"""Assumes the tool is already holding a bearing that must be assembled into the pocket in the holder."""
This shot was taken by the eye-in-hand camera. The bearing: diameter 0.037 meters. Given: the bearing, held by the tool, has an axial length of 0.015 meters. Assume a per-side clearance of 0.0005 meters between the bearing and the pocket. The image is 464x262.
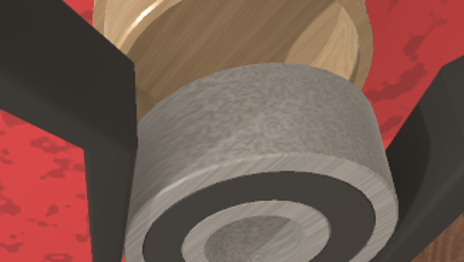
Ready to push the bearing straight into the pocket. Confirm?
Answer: Yes. It's lined up and straight, so guide it straight in.
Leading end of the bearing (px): (243, 163)
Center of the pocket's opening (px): (233, 89)
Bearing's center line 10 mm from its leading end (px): (250, 218)
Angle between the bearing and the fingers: 90°
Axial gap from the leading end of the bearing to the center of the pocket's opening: 16 mm
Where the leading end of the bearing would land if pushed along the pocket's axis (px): (232, 88)
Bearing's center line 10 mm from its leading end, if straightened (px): (250, 218)
